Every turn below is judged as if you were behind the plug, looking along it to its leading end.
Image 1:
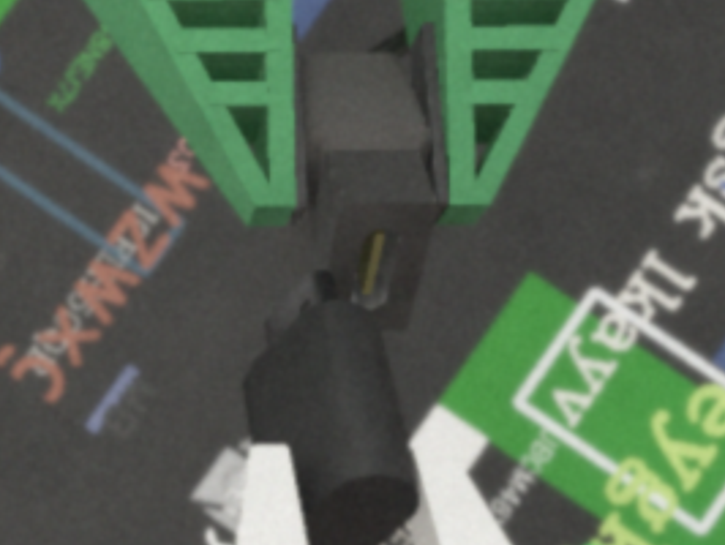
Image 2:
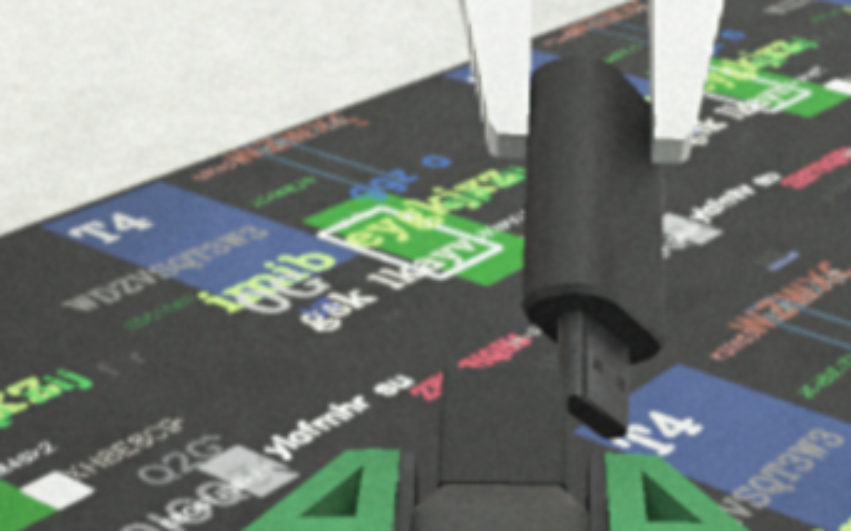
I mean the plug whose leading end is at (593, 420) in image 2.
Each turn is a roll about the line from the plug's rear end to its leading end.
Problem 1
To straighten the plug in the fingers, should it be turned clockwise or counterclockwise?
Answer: counterclockwise

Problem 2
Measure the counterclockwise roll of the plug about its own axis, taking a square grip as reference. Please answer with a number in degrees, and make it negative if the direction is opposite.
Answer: -30
